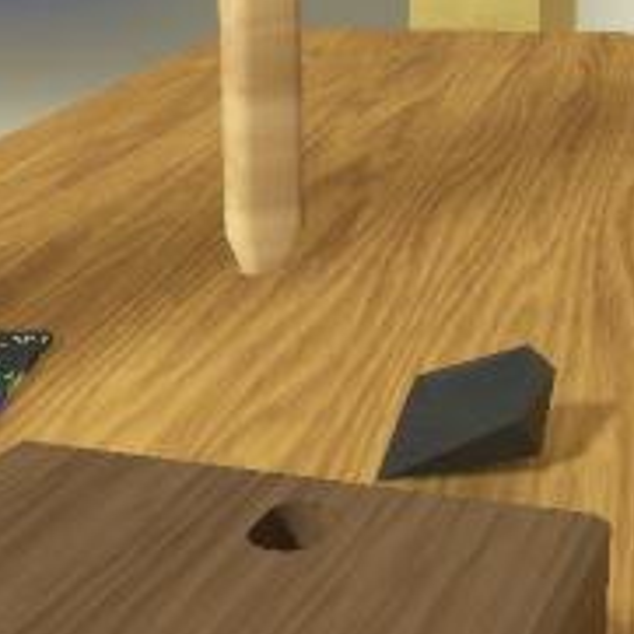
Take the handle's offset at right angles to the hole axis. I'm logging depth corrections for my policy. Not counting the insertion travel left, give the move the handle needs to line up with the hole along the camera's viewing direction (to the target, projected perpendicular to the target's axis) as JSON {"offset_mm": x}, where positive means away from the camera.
{"offset_mm": 4.0}
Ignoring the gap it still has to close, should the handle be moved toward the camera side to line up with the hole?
No
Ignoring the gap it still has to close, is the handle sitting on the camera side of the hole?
Yes
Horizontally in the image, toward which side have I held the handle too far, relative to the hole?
The left.
